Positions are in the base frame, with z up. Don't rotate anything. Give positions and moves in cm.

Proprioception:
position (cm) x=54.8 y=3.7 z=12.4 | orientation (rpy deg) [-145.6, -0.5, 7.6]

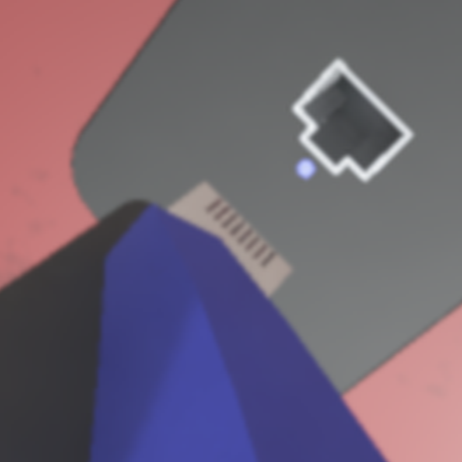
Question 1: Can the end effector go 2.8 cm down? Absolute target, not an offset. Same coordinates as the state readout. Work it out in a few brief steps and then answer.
Now at x=54.8 y=3.7 z=12.4
Move by x=0.0 y=0.0 z=-2.8
x: 54.8 + 0.0 = 54.8
y: 3.7 + 0.0 = 3.7
z: 12.4 - 2.8 = 9.6
Final answer: x=54.8 y=3.7 z=9.6
